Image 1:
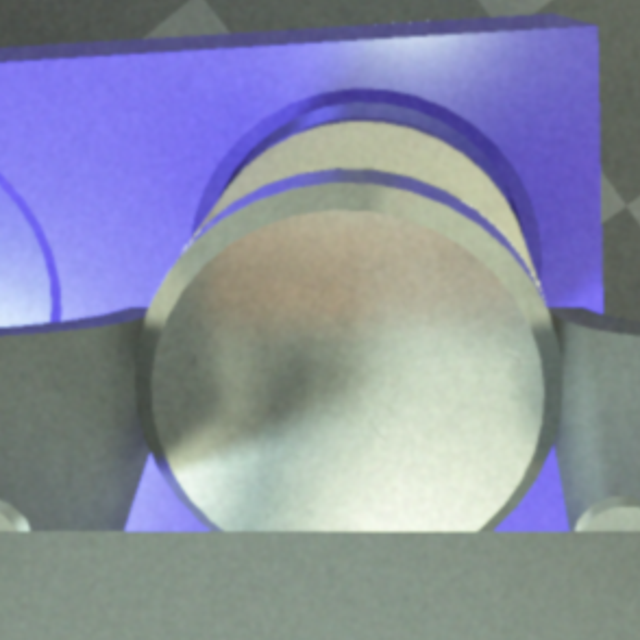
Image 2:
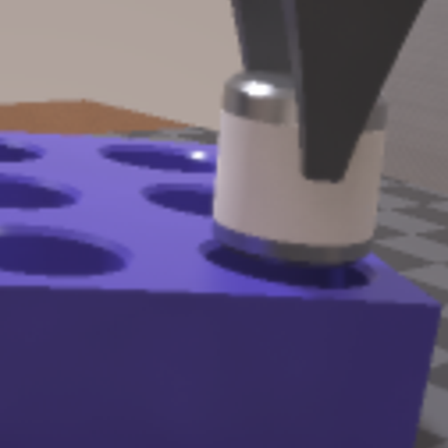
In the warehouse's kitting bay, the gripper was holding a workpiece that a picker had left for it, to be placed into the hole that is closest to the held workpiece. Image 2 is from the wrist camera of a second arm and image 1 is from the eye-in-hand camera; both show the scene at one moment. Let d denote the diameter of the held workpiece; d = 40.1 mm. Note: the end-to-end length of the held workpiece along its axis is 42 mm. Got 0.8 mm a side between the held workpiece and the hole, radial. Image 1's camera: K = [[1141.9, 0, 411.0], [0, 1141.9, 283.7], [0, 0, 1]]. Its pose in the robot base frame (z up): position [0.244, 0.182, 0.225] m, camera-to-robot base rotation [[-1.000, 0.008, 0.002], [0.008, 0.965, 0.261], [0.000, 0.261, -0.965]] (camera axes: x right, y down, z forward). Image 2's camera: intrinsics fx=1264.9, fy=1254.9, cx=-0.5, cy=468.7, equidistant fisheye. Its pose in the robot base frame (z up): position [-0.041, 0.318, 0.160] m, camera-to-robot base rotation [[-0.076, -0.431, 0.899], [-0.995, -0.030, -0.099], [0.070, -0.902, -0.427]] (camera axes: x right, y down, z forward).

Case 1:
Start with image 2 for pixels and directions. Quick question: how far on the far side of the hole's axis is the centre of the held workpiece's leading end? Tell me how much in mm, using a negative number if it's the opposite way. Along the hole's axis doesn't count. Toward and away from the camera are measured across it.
-0.1

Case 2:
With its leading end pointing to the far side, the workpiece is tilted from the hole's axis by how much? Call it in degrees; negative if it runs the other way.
1

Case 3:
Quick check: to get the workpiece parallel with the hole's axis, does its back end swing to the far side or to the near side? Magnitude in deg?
1° to the far side

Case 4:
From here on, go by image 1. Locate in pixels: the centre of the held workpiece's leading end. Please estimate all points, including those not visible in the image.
[365, 271]

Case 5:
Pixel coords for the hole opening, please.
[365, 265]

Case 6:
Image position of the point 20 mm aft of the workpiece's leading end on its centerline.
[358, 323]

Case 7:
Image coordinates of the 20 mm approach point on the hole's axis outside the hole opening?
[359, 309]

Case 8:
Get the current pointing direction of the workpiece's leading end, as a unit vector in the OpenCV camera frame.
[0.00, -0.30, 0.96]

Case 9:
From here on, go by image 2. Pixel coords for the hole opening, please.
[288, 260]

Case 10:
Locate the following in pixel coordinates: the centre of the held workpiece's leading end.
[290, 247]

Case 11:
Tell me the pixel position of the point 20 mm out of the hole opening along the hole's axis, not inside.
[299, 183]

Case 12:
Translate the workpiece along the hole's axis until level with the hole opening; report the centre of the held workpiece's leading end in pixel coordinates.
[288, 260]

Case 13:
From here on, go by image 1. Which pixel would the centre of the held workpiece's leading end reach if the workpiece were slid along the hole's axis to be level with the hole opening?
[366, 264]

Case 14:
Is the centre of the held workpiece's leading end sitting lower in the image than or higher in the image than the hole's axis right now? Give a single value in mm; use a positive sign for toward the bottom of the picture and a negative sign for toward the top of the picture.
-0.1
